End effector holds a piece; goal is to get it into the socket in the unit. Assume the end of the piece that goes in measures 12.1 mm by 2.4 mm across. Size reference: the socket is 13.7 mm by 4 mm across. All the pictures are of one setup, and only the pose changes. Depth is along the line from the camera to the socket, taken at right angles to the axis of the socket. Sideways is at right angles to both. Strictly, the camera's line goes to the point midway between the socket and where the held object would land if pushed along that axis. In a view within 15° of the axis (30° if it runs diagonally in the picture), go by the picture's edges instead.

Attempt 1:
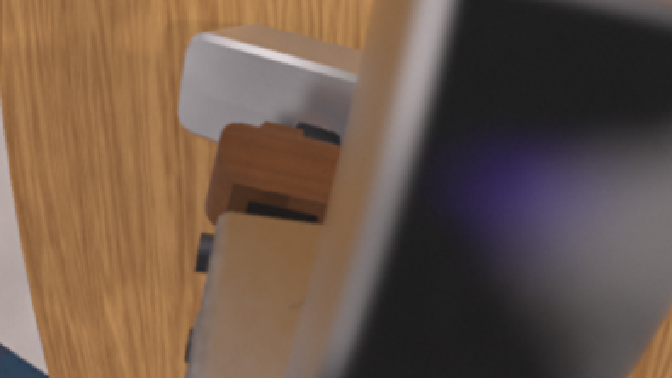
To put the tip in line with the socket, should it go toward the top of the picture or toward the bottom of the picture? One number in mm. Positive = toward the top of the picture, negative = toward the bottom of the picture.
-1.2
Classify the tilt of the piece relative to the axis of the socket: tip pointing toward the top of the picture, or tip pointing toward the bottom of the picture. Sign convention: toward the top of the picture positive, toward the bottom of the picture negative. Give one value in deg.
9.6
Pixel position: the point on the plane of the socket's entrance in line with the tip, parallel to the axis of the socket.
[286, 126]
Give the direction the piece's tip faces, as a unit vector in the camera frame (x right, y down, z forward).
[0.04, -0.33, 0.94]

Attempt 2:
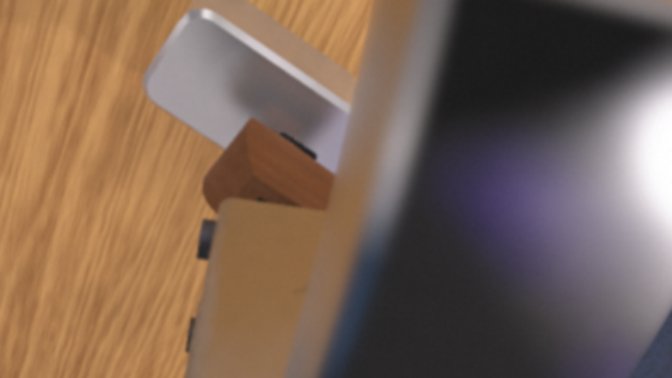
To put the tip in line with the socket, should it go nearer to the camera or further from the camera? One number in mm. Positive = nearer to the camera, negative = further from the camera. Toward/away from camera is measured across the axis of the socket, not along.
-2.4
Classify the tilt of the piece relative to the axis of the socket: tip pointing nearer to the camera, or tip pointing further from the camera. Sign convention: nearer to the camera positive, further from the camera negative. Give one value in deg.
-3.1
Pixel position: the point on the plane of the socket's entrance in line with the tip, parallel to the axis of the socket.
[282, 141]
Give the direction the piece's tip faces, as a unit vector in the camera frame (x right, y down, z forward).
[0.04, -0.28, 0.96]

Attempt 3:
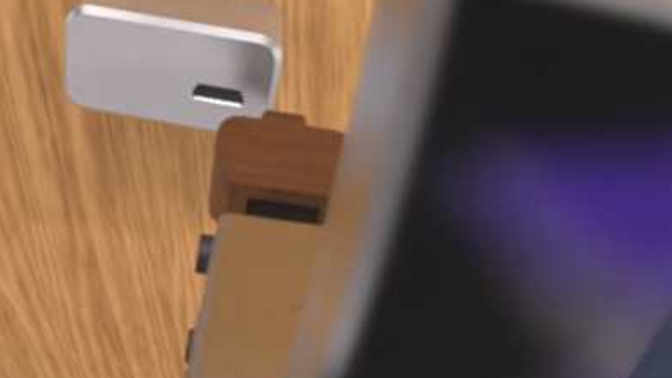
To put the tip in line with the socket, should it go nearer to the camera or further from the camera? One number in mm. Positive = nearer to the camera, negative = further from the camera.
1.1
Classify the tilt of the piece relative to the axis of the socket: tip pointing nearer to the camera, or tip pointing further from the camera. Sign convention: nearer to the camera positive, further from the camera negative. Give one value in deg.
0.0
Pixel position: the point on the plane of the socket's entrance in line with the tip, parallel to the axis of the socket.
[284, 108]
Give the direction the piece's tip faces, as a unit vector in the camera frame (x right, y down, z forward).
[0.05, -0.38, 0.92]

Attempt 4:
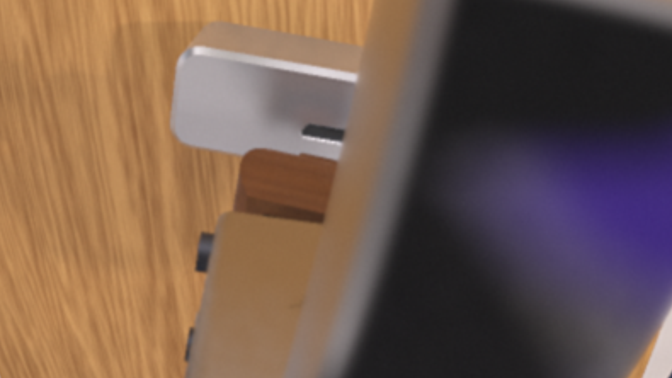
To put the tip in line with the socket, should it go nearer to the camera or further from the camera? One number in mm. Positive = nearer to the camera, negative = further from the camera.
3.6
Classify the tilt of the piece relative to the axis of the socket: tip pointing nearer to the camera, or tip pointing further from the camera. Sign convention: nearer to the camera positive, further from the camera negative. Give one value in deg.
-5.5
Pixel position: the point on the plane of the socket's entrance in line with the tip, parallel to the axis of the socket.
[318, 146]
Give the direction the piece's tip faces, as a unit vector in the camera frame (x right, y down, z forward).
[0.20, -0.21, 0.96]

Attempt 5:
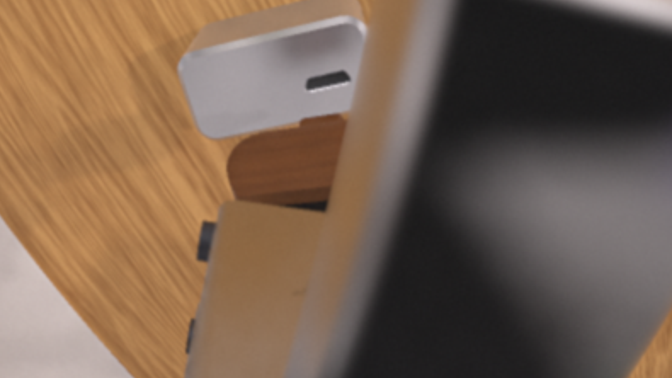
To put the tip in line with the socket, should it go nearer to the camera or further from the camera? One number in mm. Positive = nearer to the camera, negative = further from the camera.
0.6
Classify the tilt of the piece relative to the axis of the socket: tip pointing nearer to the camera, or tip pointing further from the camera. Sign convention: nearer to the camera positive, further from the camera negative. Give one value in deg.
1.5
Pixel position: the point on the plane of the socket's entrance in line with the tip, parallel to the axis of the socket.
[320, 82]
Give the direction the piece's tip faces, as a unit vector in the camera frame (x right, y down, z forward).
[0.20, -0.37, 0.91]

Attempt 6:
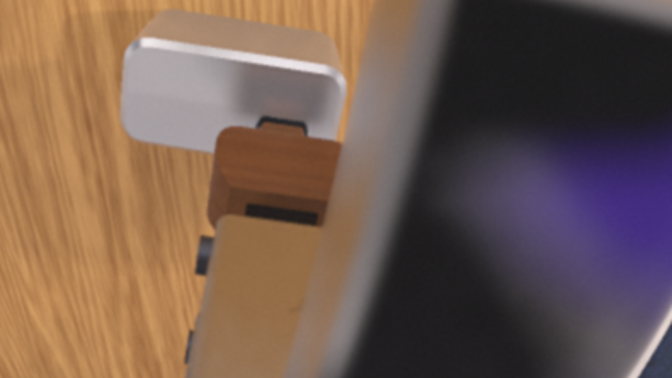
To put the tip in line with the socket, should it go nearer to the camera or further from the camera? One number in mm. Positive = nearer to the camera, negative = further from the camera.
0.0
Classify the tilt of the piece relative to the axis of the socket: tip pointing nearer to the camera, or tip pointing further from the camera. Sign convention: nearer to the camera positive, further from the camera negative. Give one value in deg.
0.0
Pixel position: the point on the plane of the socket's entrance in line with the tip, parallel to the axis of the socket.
[282, 126]
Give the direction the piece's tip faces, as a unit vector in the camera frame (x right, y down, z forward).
[0.04, -0.33, 0.94]

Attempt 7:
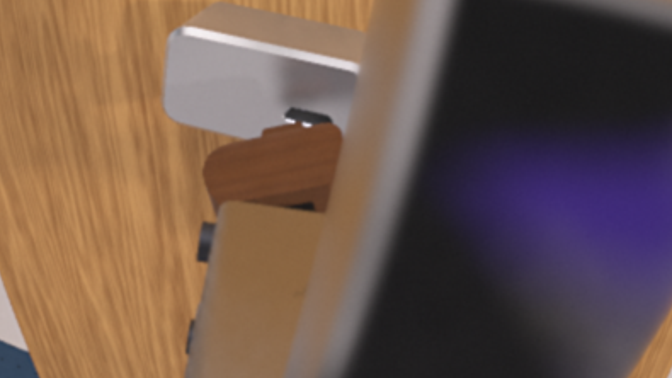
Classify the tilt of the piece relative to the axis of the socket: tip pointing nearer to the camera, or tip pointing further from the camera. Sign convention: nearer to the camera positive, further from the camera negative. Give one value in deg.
-4.0
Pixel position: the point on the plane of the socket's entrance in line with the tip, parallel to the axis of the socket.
[290, 113]
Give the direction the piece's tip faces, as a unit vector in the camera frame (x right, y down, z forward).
[0.04, -0.33, 0.94]

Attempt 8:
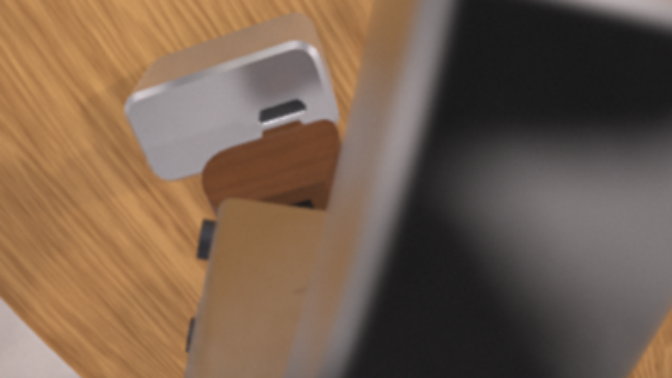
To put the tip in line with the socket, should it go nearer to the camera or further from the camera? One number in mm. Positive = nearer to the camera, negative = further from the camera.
-0.2
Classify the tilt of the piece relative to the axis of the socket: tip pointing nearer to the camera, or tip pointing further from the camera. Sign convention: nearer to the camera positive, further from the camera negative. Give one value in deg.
0.1
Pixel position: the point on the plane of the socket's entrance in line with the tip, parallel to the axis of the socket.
[282, 110]
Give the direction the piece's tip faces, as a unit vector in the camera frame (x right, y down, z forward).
[0.04, -0.34, 0.94]
